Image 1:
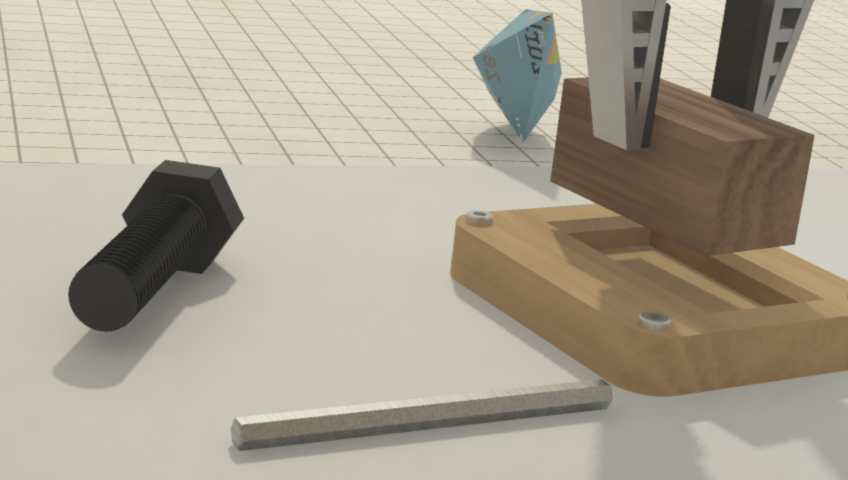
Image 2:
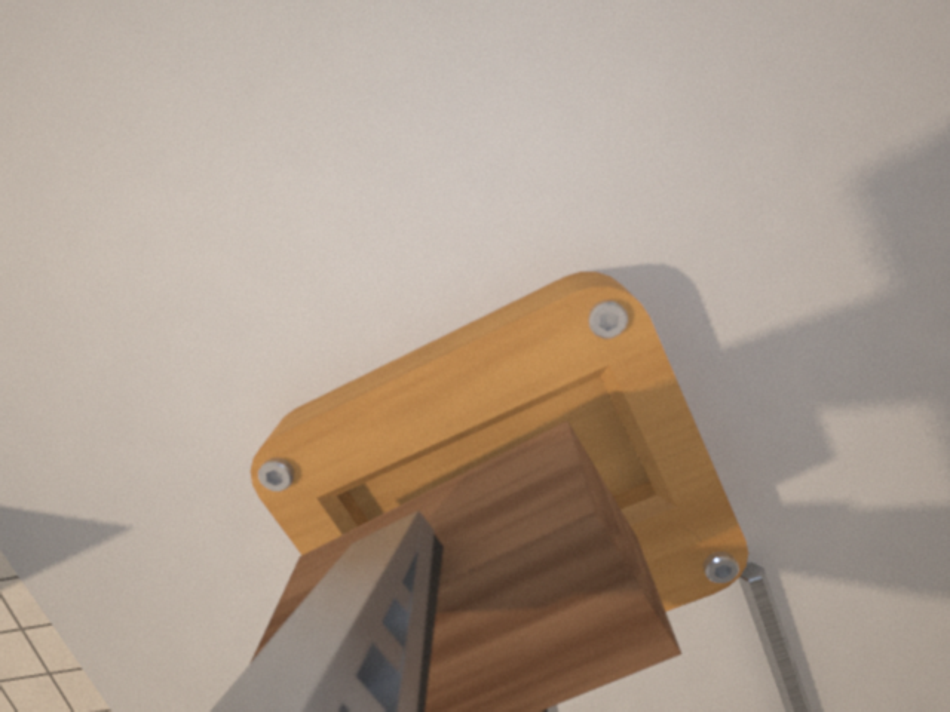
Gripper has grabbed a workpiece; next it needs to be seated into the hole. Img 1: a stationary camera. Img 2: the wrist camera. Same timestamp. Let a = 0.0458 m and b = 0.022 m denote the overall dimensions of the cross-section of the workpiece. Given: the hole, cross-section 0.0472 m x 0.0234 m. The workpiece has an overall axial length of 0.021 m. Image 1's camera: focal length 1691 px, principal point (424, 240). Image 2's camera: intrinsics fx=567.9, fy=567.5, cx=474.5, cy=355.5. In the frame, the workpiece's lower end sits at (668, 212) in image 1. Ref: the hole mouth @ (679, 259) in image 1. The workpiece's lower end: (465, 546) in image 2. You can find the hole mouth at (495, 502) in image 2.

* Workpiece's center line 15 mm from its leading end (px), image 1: (679, 136)
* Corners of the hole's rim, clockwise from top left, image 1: (559, 224), (653, 216), (809, 296), (710, 308)
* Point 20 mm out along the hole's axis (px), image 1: (695, 158)
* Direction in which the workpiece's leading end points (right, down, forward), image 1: [-0.10, 0.95, 0.31]
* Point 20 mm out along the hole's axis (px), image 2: (497, 593)
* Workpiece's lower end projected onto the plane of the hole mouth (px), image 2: (467, 515)
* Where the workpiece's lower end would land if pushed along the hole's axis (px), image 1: (662, 250)
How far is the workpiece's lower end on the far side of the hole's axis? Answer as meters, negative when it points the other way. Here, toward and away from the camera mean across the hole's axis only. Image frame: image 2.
+0.003
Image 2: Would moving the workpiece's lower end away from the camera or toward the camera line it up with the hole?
Toward
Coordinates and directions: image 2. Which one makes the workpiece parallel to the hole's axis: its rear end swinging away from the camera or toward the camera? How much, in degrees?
0°
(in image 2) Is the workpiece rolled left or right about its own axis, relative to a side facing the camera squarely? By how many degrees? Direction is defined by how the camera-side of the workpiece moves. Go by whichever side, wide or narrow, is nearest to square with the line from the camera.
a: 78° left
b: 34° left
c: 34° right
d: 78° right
b
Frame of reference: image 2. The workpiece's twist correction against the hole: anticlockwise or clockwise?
The twist correction is clockwise.
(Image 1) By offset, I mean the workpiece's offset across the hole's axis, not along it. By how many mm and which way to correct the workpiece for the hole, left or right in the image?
4 mm right
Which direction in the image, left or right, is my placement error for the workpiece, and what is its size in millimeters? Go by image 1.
Left, 4 mm
